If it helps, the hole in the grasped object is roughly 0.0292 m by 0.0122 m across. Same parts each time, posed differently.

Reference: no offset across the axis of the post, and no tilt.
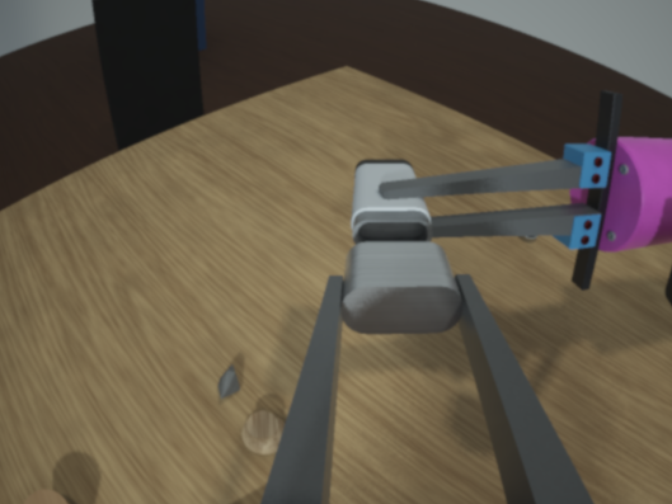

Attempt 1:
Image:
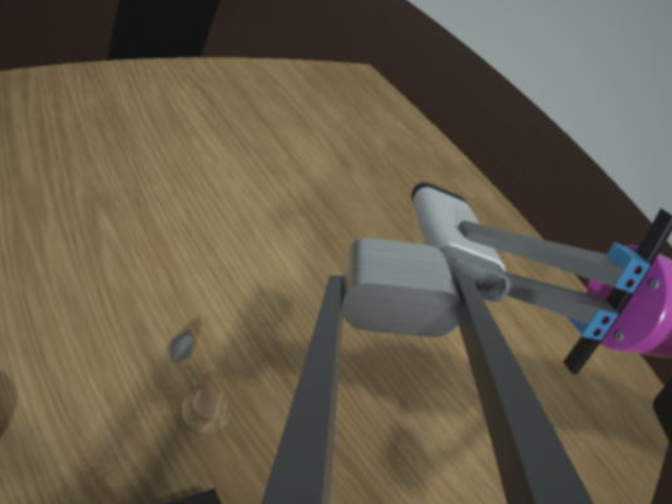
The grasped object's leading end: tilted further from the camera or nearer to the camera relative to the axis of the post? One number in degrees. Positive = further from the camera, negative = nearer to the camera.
-1
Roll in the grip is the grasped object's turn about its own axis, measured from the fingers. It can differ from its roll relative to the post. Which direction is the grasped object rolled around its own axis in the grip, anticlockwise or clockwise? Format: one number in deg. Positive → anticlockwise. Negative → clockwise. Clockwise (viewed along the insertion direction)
-9
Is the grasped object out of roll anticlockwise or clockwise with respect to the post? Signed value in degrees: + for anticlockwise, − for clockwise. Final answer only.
14
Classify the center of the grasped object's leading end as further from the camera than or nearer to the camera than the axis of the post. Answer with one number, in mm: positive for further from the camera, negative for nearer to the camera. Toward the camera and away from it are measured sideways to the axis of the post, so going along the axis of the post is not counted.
-21
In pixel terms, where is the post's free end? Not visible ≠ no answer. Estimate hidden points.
(474, 280)
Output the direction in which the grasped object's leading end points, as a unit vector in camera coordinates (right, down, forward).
[-0.01, -0.40, 0.92]

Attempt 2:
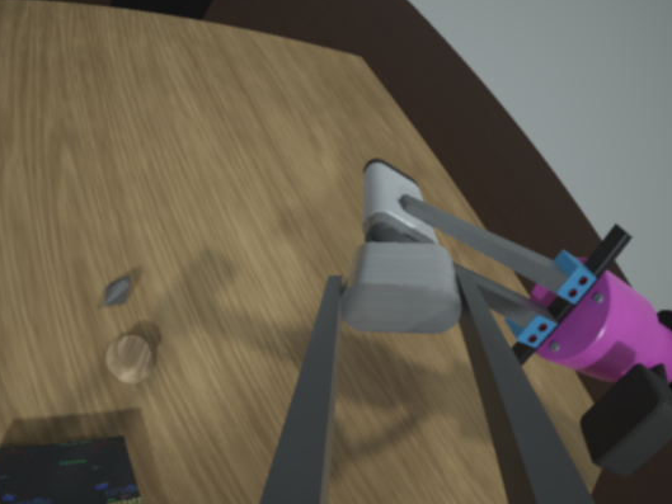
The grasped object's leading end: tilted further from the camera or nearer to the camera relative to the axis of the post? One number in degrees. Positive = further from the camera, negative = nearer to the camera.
3
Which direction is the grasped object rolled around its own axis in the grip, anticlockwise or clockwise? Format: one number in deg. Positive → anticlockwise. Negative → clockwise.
0
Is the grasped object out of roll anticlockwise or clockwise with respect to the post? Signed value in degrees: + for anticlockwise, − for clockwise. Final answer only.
32
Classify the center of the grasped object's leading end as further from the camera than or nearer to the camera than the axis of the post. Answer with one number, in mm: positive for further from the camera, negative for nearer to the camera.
-2
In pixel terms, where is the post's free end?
(403, 250)
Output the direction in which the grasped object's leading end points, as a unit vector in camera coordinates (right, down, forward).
[0.09, -0.36, 0.93]

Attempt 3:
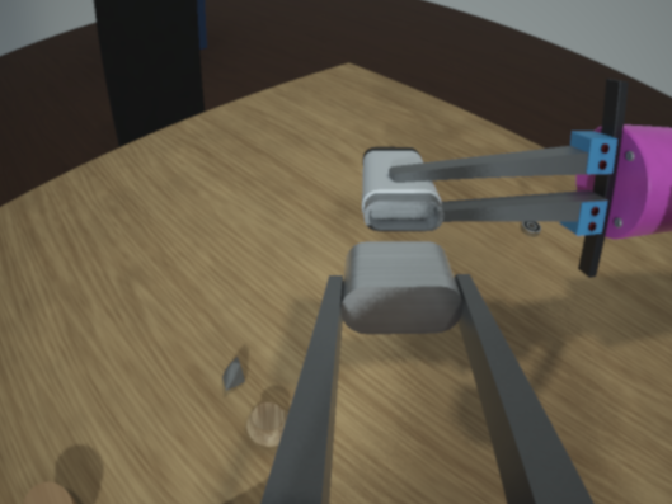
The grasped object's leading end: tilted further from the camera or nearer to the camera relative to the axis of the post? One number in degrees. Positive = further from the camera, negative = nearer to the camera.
0
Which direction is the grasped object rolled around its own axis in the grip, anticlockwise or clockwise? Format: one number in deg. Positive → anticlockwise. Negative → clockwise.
0
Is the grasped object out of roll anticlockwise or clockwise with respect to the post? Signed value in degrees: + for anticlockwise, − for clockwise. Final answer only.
0
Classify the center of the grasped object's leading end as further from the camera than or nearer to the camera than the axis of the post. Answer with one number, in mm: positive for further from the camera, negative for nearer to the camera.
5
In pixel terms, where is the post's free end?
(404, 216)
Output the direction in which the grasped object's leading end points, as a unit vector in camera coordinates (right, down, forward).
[0.01, -0.40, 0.92]

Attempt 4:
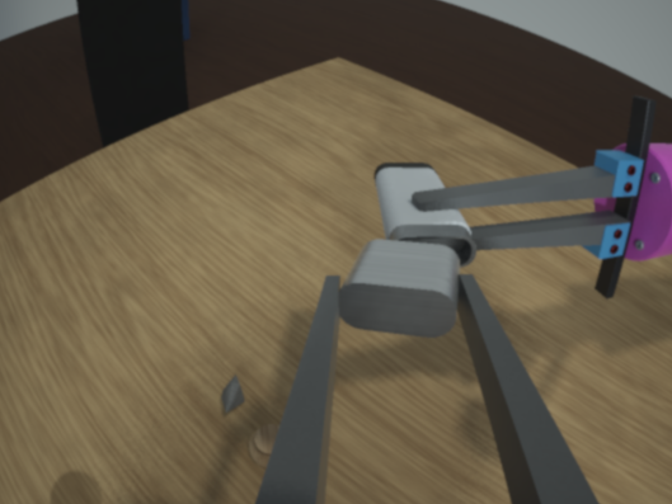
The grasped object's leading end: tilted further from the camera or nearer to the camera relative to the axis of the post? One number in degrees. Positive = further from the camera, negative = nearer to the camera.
6
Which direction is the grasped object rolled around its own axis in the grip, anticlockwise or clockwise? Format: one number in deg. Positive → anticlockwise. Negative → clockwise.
0
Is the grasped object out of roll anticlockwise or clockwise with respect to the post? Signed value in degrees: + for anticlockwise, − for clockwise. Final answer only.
1
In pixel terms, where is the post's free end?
(434, 252)
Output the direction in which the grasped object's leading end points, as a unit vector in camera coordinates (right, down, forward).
[0.22, -0.39, 0.89]

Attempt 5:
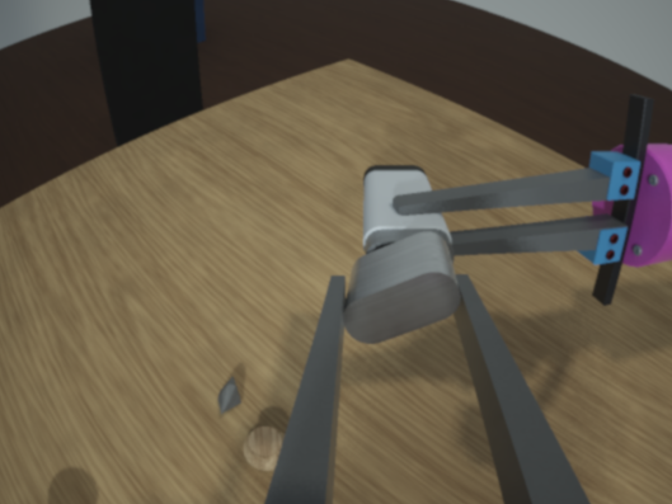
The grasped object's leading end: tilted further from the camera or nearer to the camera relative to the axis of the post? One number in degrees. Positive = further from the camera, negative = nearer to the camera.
3
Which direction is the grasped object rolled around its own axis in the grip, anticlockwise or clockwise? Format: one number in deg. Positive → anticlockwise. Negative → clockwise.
25
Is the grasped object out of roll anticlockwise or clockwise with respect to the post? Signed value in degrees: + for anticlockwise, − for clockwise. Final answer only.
25
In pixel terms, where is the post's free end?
(410, 258)
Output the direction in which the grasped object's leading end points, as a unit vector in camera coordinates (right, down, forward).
[0.06, -0.37, 0.93]

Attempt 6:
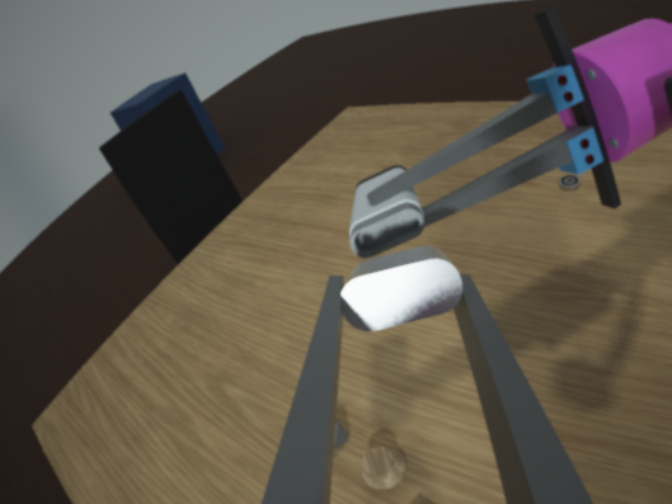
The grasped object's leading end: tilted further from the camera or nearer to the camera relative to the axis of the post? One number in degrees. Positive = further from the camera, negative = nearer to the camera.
13
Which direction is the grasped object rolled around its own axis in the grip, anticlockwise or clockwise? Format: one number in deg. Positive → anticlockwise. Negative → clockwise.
14
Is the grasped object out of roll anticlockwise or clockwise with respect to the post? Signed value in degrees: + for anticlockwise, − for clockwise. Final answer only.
-11
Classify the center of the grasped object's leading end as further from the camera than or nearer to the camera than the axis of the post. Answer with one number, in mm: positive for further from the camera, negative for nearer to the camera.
5
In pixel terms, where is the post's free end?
(387, 234)
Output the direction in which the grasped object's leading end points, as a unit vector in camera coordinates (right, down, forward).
[0.07, -0.10, 0.99]

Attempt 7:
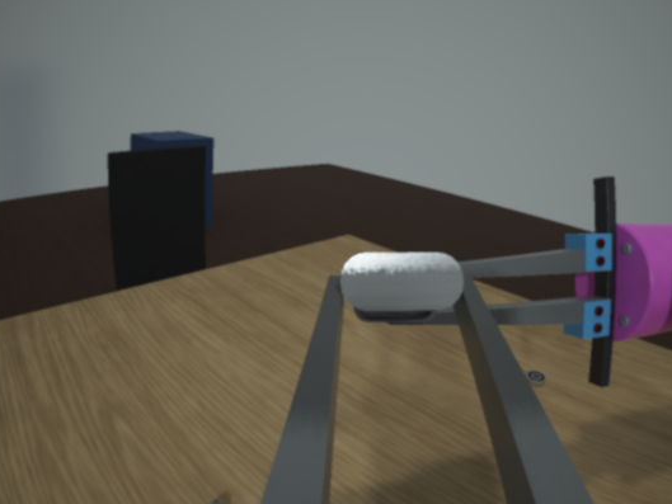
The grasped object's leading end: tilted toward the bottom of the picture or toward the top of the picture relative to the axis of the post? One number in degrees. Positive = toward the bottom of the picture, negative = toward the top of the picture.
10
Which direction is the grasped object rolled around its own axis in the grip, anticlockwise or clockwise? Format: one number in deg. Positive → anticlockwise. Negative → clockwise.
0
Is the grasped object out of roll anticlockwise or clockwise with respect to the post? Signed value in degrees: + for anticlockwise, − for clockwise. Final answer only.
0
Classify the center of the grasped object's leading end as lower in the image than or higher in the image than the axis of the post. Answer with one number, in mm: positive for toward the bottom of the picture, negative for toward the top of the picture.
-7
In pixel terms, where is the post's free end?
(396, 305)
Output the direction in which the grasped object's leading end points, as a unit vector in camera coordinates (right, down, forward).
[0.01, 0.18, 0.98]
